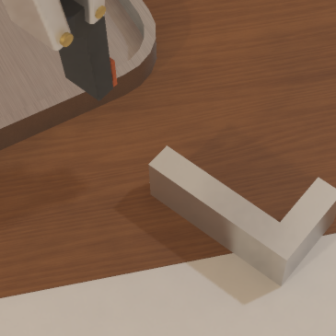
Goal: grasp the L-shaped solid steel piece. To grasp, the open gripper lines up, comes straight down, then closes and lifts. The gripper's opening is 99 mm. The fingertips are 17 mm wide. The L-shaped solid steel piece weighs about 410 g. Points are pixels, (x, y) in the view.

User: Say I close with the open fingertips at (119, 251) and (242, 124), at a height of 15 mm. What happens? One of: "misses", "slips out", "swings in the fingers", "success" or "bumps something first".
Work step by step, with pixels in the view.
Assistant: Way in: clear.
The fingers overlap it by 15 mm from their tips.
Width at the pads: 13 mm
Once gripped, the pads press on it head-on.
Weight: about 410 g
Center of mass: (246, 217), 37 mm horizontally from the middle of where it's gripped
The pads can hold that.
Answer: success
